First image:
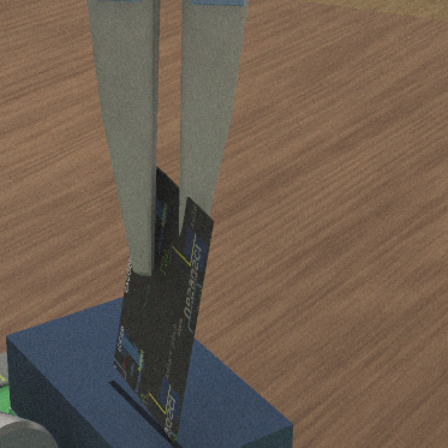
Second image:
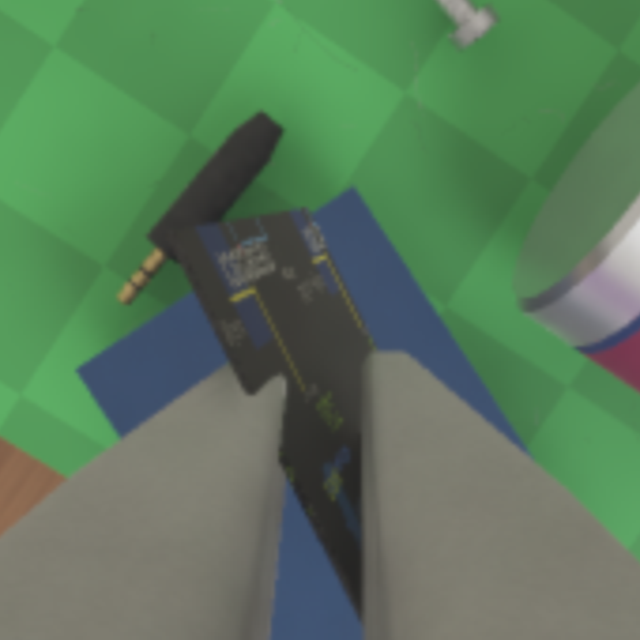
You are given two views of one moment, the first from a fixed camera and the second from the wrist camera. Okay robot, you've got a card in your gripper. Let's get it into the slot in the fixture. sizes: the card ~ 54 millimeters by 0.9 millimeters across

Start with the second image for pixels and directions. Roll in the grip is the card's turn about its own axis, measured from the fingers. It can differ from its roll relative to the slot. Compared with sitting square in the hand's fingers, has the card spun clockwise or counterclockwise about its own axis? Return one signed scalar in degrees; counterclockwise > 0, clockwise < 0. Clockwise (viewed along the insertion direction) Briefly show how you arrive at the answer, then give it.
Across its leading end, its midline runs from (308, 215) to (439, 478)
Square in the fingers, that would run from (381, 199) to (368, 490)
So it's rolled about 29° counterclockwise
So: 29

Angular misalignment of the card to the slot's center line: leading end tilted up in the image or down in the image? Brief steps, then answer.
Leading end at (374, 347)
50 mm back along its center line: (334, 401)
If it were straight, that would be at (388, 369)
The difference has a component of 32.7 px down in the image
At about 7.54 px/mm, that's 32.7 / 7.54 = 4.3 mm
Its tail end leans asin(4.3 / 50) = 5° that way, so its leading end points up in the image
So: up

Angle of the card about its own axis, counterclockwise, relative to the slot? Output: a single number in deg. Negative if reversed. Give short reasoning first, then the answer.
Across its leading end, its midline runs from (308, 215) to (439, 478)
Matched to the slot, that would run from (293, 224) to (455, 469)
So it's rolled about 7° clockwise
So: -7

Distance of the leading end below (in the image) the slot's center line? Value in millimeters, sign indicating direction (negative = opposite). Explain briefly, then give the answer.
Leading end at (374, 347), slot at (365, 393)
Gap along the axis ≈ 14.0 mm
Pushed straight in, it lands at (371, 342)
Its miss has a component of 50.2 px up in the image
Scale that way ≈ 5.37 px/mm
Offset = 50.2 / 5.37 = 9.3 mm
So: -9.3

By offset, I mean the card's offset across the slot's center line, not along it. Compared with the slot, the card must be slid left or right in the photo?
Left

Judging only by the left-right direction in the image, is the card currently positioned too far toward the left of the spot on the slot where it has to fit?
No
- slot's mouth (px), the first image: (148, 417)
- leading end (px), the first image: (143, 402)
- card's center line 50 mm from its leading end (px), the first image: (162, 280)
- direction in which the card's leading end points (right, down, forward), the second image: [0.13, -0.11, 0.99]
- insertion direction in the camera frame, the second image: [-0.01, -0.02, 1.00]
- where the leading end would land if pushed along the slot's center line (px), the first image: (143, 433)

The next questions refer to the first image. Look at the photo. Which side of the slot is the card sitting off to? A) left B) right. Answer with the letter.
A

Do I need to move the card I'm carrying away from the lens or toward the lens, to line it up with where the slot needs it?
I need to move it away from the lens.

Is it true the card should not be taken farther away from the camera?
No
